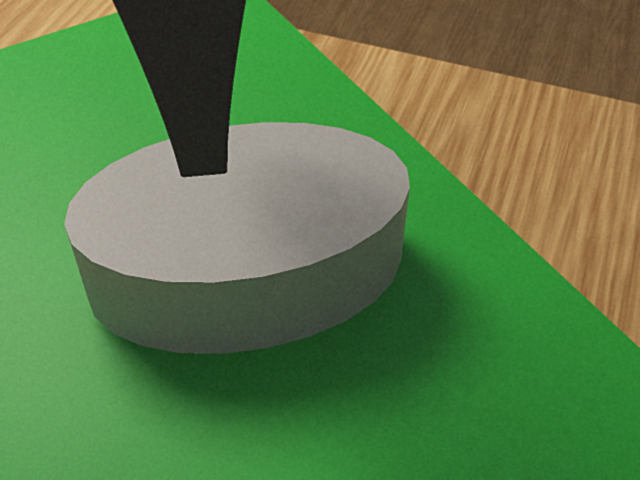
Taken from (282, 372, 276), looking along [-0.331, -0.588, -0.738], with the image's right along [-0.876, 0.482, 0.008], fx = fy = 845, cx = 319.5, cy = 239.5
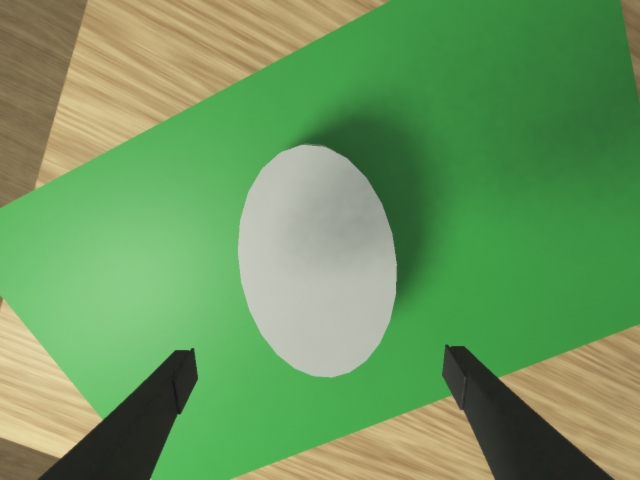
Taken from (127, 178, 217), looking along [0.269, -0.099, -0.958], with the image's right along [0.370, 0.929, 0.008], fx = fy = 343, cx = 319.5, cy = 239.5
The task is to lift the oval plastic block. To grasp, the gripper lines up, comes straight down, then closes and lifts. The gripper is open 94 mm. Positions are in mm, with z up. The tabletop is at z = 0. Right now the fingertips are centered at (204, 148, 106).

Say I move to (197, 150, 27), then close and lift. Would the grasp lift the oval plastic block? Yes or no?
Yes

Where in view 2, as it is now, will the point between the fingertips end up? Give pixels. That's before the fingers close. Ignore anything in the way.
(317, 269)

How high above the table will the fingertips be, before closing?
27 mm
